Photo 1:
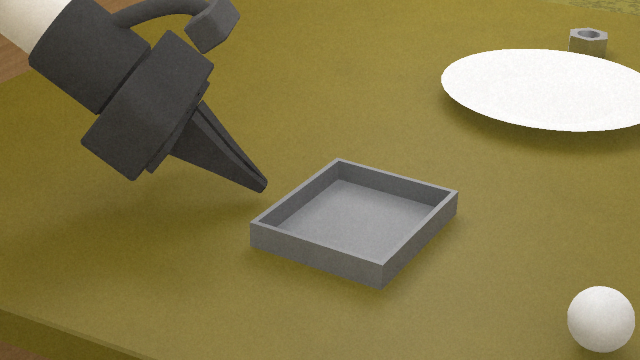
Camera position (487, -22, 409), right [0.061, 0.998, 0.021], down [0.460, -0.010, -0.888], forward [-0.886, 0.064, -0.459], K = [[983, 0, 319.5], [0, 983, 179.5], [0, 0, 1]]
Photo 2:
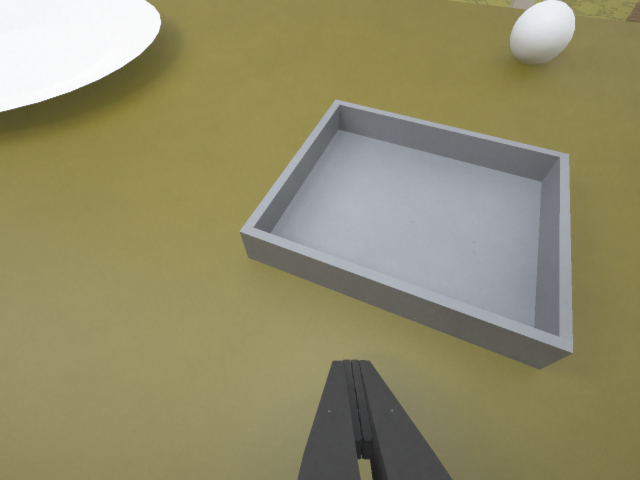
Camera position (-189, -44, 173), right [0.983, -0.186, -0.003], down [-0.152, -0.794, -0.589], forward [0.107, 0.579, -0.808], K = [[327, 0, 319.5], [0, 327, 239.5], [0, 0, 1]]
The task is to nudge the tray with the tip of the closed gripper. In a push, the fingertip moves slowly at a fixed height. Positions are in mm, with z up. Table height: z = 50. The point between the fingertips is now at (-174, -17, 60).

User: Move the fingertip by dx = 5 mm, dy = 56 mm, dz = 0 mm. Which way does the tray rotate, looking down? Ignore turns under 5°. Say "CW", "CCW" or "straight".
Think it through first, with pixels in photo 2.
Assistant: The push goes from (350, 367) to (329, 233).
In photo 2, it goes mostly up.
The center of mass is at (412, 209). Projected to the push's height, it's at (415, 203).
The push's line passes left of the center of mass.
Pushing up, left of the center of mass, turns it clockwise.
Answer: CW
